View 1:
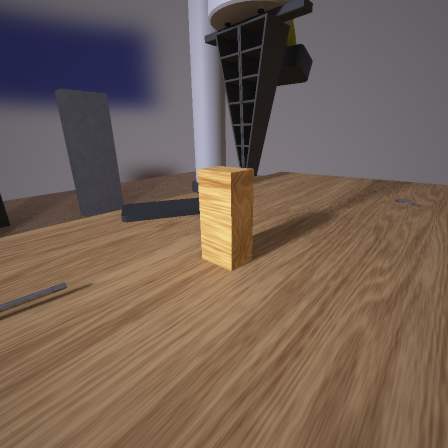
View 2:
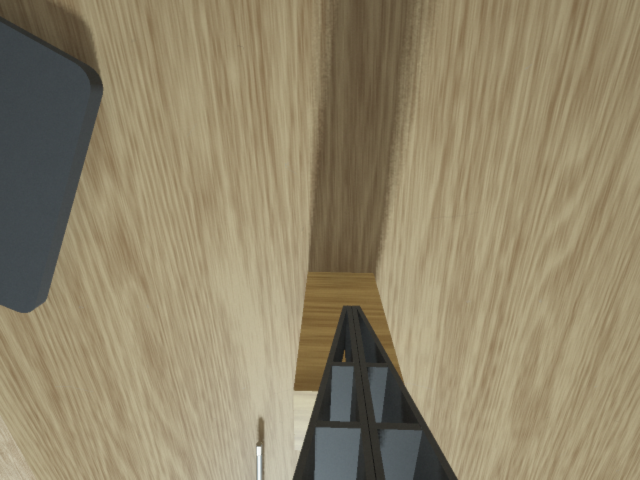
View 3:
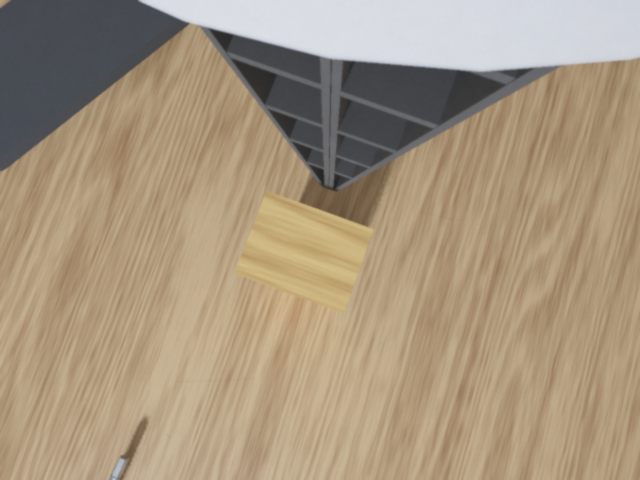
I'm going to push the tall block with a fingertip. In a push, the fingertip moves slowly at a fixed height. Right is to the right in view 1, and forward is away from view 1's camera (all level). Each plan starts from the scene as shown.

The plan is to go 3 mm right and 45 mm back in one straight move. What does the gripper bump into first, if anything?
The tall block

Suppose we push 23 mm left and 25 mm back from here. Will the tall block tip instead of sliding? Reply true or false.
true

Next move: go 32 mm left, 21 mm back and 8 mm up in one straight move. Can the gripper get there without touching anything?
No.

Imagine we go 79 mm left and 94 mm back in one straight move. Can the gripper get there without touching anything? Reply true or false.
false
